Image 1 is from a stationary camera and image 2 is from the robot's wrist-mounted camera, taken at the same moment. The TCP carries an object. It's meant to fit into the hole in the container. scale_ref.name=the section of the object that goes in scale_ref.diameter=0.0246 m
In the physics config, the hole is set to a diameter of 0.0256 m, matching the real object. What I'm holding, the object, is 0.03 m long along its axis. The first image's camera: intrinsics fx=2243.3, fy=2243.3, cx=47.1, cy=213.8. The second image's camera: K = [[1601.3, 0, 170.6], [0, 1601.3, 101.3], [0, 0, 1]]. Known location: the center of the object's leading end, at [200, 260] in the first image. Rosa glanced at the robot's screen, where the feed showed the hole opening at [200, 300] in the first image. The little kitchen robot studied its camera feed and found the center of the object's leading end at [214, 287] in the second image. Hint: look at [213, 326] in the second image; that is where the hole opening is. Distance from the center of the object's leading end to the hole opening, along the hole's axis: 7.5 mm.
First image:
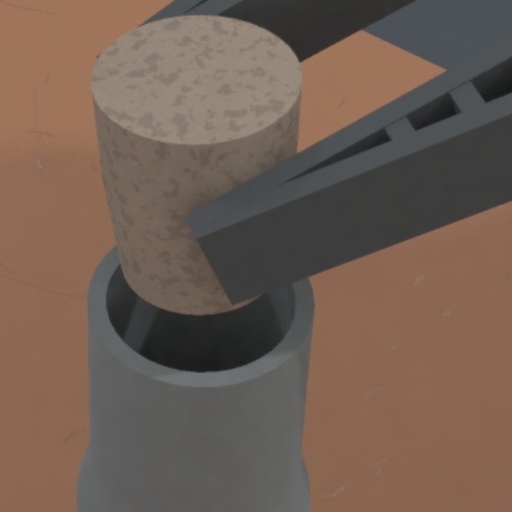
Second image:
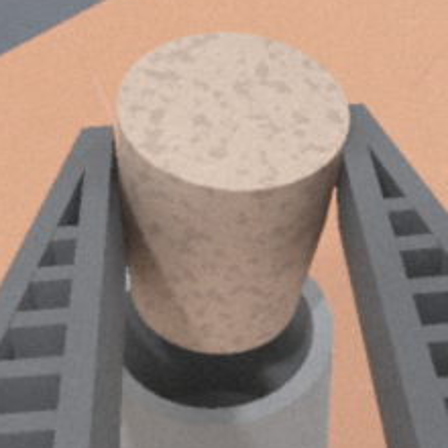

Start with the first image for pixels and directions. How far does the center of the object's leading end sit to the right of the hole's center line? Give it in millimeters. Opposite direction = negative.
-0.2
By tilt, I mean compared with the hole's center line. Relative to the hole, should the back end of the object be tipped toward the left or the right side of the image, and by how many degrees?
Toward the right side, 3 degrees
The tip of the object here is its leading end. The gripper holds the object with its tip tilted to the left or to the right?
The tip is tilted to the right.
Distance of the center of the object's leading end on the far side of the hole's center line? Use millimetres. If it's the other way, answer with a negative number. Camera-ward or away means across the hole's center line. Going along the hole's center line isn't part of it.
+0.3
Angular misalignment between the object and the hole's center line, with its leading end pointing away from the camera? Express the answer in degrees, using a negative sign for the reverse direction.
-4
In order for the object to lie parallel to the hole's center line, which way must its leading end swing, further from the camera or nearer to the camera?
Further
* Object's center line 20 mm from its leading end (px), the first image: [197, 143]
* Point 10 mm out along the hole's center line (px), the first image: [202, 248]
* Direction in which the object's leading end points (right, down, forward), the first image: [0.06, 0.75, 0.66]
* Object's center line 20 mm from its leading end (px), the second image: [226, 173]
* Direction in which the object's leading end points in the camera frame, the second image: [-0.05, 0.74, 0.67]
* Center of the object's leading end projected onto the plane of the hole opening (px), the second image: [215, 325]
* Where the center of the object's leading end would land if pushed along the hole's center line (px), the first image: [198, 298]
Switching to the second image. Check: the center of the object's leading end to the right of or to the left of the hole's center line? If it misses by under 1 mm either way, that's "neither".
neither
